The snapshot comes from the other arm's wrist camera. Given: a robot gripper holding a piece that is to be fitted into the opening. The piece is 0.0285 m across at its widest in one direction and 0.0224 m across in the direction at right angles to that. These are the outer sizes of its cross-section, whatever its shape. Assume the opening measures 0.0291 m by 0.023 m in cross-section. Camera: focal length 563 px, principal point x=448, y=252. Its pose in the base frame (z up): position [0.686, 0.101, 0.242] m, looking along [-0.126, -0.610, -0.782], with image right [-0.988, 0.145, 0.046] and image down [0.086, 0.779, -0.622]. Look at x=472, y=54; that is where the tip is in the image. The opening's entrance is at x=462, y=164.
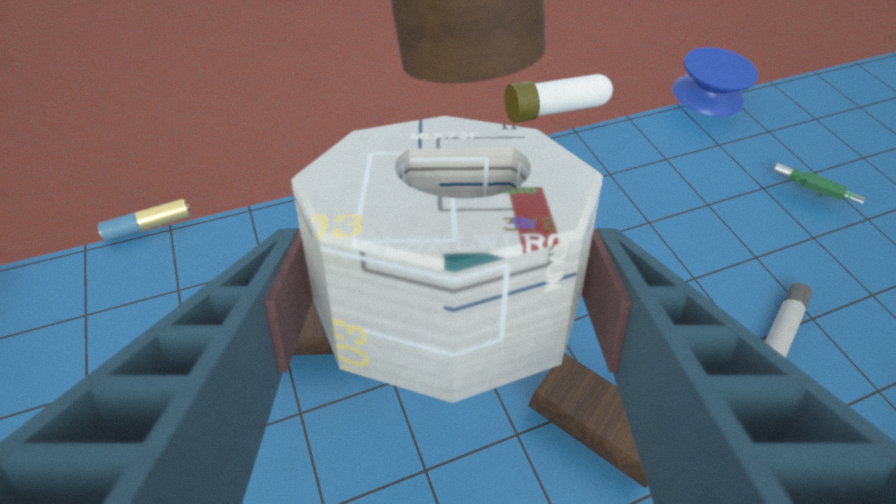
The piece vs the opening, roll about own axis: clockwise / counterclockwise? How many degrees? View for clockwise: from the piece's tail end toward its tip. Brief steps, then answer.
Across its tip, its midline runs from x=402, y=64 to x=543, y=45
Matched to the opening, that would run from x=402, y=64 to x=543, y=45
So it's rolled about 0°
So: 0°

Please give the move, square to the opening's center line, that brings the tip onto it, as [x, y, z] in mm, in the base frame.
[2.4, 4.2, 1.2]

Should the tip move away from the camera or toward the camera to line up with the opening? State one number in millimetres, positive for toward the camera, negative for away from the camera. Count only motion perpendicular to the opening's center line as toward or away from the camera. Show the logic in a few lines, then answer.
Tip at x=472, y=54, opening at x=462, y=164
Gap along the axis ≈ 21.8 mm
Pushed straight in, it lands at x=470, y=155
Its miss has a component of 9.6 px away from the camera
Scale that way ≈ 2.03 px/mm
Offset = 9.6 / 2.03 = 4.7 mm
So: 4.7

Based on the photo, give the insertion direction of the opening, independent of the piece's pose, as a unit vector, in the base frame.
[0.00, 0.28, -0.96]

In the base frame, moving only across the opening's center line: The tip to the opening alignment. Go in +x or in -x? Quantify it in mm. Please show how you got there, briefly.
Move right ≈ -1.5 mm, along [-0.98, 0.18, 0.05]
Move away from the camera ≈ -4.7 mm, along [-0.19, -0.94, -0.28]
x: -1.5 × -0.98 + -4.7 × -0.19 = 2.4 mm
So: +x, 2.4 mm

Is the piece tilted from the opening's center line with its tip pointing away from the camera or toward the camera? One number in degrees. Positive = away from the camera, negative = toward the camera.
3

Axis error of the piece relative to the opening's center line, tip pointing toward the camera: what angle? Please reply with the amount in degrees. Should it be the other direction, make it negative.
-3

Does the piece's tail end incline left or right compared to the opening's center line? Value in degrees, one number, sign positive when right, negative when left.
-7

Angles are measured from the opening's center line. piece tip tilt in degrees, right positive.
7
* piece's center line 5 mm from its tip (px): x=470, y=29
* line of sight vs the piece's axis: 71°
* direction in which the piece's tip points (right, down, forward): [0.13, 0.78, 0.61]
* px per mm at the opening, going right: 4.7
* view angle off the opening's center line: 64°
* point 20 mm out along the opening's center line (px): x=464, y=71
